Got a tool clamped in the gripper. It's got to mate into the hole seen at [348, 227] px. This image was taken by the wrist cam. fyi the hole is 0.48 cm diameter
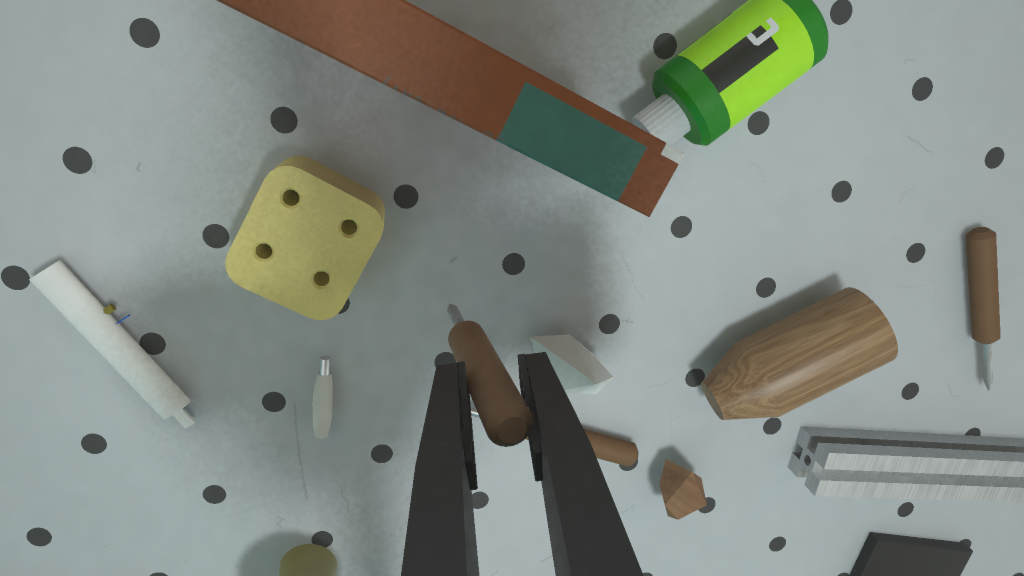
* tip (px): [449, 304]
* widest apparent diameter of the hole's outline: 17 px
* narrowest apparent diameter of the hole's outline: 15 px
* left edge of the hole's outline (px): [340, 227]
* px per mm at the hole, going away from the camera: 3.2
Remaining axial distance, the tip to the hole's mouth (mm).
Unclear from nearly end-on: roughly 9 to 30 mm. A look from the side would settle it.
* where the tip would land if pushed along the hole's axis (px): [447, 290]
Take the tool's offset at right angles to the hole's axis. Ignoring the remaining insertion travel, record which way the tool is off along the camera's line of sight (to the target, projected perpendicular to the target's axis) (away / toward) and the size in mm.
Away, 19.4 mm
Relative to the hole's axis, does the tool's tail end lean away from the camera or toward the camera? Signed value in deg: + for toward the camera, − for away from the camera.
1
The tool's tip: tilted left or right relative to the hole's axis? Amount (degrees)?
6 degrees left
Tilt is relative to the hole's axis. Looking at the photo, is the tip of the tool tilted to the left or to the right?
To the left.
